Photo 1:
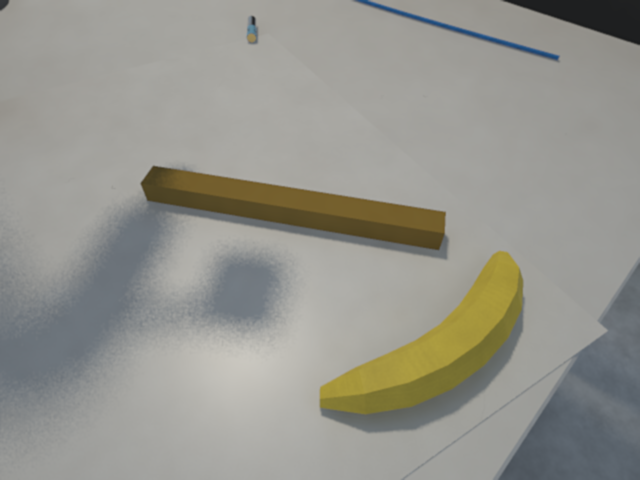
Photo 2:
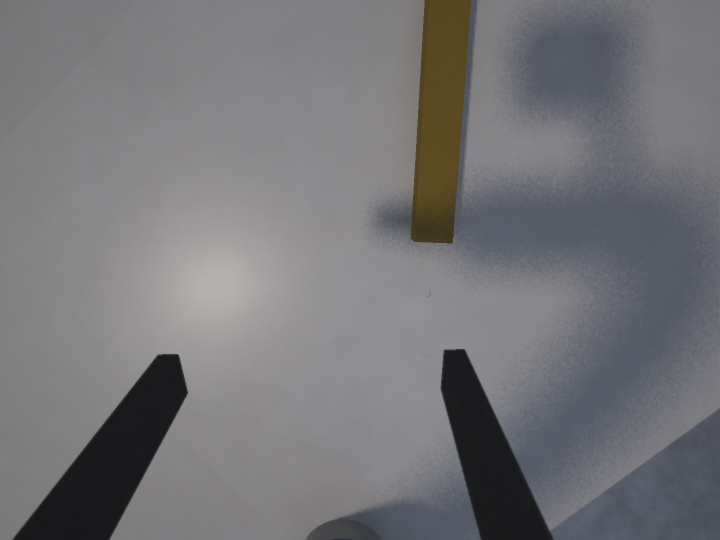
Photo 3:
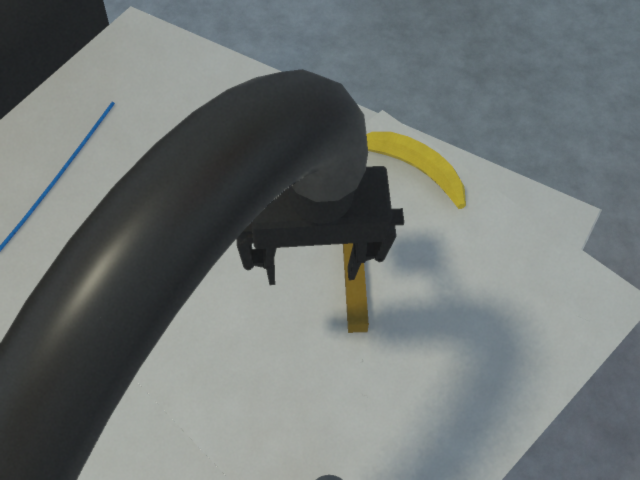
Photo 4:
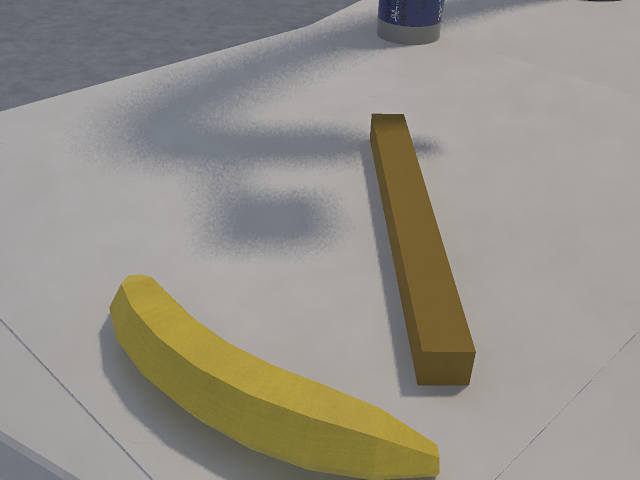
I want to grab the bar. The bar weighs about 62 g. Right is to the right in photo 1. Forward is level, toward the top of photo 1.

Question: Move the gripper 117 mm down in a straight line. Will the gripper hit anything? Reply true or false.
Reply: false
